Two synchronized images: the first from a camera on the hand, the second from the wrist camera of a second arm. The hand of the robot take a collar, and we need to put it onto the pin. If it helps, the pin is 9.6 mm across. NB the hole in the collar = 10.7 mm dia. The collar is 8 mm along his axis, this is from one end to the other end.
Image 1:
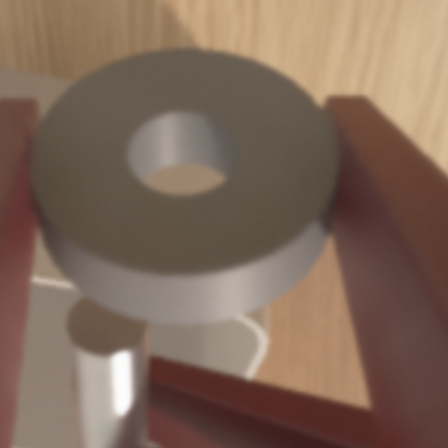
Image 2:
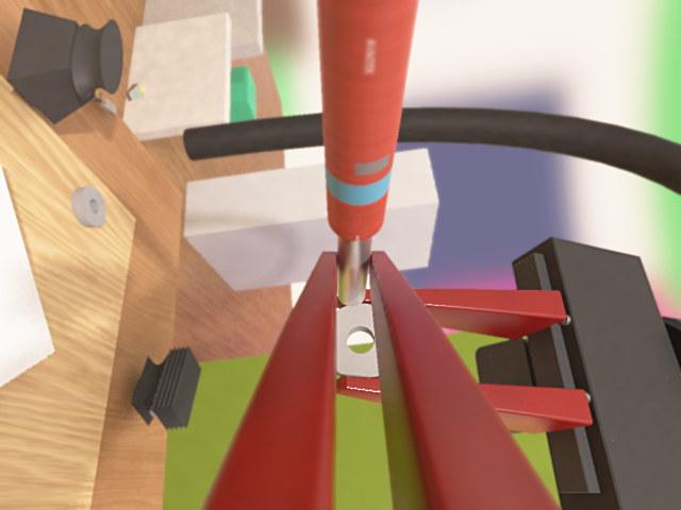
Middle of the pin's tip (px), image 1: (107, 322)
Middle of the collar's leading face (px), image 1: (184, 203)
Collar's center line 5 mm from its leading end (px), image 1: (183, 170)
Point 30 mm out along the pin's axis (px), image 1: (98, 142)
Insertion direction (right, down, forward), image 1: [0.01, 0.72, 0.69]
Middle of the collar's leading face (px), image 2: (360, 339)
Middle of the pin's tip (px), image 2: (351, 293)
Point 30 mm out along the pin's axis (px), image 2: (349, 322)
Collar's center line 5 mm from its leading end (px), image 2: (360, 343)
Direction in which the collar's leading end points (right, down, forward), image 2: [-0.03, -0.43, -0.90]
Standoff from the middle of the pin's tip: 25 mm
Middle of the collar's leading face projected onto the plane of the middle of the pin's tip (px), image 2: (363, 317)
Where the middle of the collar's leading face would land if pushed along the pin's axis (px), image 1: (181, 349)
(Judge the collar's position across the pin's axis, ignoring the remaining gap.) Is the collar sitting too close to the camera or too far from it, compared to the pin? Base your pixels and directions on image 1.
Too close
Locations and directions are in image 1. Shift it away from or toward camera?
Away
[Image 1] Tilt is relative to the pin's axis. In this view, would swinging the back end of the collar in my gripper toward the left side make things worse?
Yes
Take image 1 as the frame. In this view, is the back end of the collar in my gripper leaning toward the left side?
Yes
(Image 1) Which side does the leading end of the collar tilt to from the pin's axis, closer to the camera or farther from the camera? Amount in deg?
1 degree farther
